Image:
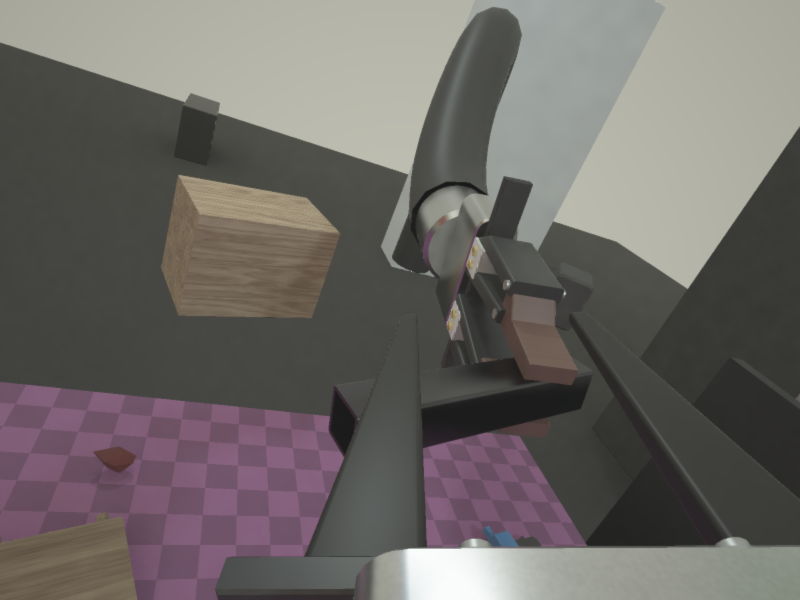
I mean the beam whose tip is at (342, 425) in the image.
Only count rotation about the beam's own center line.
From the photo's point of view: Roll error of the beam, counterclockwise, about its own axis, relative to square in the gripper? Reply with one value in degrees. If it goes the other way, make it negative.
+8

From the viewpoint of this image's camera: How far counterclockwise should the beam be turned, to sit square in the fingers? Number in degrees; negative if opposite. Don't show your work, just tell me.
-8

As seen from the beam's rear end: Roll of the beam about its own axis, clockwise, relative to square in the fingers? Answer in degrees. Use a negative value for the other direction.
+8

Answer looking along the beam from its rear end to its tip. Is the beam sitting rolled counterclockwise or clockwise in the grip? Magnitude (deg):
clockwise, 8°
